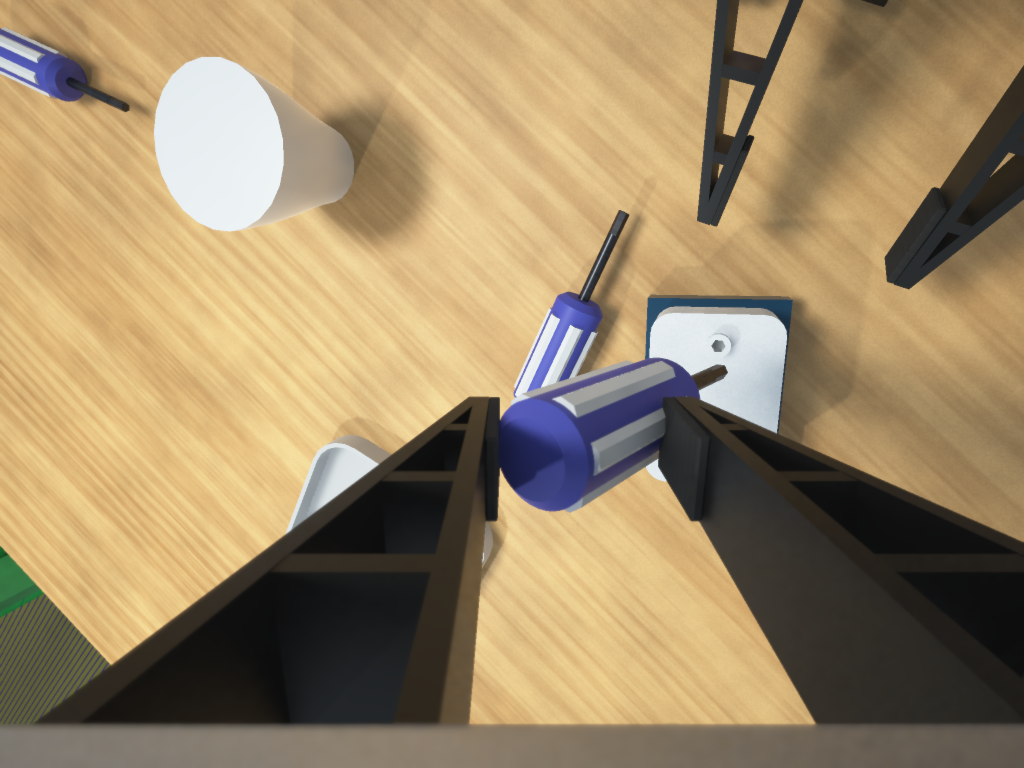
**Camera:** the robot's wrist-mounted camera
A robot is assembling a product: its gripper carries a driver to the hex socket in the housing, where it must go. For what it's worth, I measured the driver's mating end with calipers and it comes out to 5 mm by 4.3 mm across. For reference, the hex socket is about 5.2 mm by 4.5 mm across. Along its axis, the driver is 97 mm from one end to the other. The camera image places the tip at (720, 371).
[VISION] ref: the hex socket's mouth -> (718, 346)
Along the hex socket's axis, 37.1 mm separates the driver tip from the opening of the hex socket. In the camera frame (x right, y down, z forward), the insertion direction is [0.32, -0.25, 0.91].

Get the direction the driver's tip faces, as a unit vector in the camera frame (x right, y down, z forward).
[0.64, -0.19, 0.74]

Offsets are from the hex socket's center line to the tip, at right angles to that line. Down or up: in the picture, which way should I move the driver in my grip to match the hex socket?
up

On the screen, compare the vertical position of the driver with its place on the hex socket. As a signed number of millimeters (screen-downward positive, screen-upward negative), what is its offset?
+0.9 mm

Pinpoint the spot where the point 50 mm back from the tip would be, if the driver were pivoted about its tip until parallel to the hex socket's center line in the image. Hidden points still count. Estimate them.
(725, 420)

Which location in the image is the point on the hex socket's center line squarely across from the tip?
(720, 368)

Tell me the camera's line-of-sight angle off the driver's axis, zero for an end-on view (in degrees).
23°

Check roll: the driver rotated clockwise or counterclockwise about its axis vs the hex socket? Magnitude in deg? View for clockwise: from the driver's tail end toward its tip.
clockwise, 1°

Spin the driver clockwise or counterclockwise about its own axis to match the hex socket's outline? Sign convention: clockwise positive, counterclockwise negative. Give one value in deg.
-1

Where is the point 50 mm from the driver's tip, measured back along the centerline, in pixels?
(646, 405)

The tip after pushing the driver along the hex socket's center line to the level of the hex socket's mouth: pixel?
(718, 348)

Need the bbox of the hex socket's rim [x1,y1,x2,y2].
[711, 340, 725, 352]

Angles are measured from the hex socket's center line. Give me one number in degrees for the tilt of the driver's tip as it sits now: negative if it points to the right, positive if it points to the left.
-22°

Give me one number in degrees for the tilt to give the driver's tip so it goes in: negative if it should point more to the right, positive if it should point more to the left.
+22°

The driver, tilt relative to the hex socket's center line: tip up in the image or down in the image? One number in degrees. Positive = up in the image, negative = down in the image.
-1

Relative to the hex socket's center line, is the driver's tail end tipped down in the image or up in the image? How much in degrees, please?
up, 1°
